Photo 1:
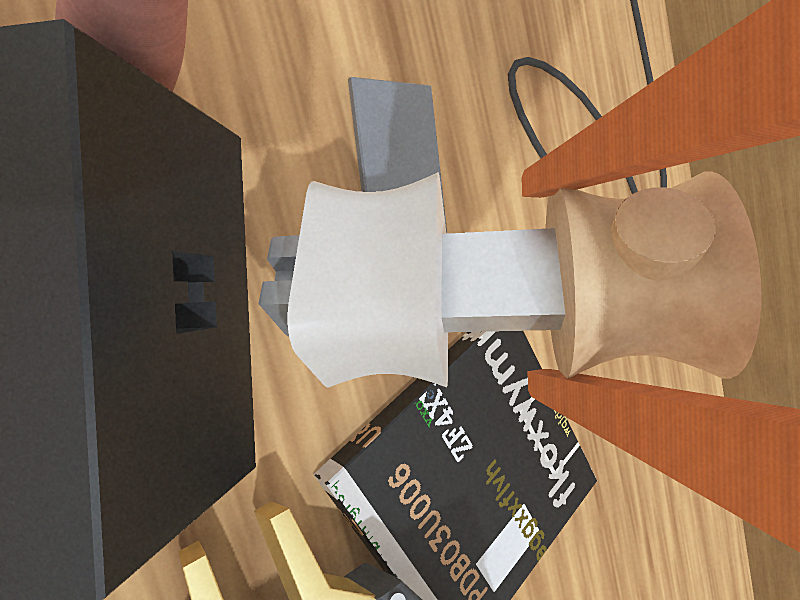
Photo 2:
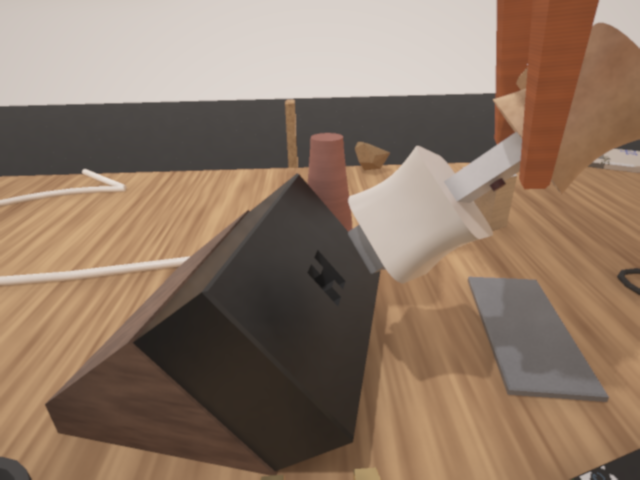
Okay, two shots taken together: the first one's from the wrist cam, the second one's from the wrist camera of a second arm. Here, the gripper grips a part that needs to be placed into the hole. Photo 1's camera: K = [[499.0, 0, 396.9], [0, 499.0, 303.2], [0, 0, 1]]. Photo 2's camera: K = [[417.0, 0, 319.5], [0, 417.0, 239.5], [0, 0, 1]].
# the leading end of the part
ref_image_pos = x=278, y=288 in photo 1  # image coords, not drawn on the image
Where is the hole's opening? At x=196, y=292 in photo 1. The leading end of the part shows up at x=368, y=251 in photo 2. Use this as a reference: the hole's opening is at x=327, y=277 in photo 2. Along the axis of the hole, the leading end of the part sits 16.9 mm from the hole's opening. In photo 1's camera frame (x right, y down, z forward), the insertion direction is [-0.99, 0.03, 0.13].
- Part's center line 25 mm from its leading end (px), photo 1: x=407, y=283
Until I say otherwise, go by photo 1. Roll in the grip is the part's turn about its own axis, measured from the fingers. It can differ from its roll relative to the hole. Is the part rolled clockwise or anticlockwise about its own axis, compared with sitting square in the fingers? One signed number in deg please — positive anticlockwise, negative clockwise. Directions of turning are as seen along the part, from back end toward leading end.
-29.1
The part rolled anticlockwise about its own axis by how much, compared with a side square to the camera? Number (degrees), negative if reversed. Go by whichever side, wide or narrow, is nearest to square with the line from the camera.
-29.7
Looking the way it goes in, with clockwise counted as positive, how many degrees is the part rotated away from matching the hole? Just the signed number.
+29.1
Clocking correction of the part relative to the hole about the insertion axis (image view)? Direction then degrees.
CCW 29.1 deg
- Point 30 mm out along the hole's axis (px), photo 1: x=345, y=286
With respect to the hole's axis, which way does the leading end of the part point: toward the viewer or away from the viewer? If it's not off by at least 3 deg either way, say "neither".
neither
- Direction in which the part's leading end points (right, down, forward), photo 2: [-0.72, 0.52, 0.45]
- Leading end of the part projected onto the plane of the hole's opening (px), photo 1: x=196, y=291
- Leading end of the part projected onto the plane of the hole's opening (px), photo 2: x=327, y=277
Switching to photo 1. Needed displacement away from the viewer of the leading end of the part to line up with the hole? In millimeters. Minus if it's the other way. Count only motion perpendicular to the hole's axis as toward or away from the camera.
0.0
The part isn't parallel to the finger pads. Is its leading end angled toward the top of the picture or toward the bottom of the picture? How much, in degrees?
0.2 deg up
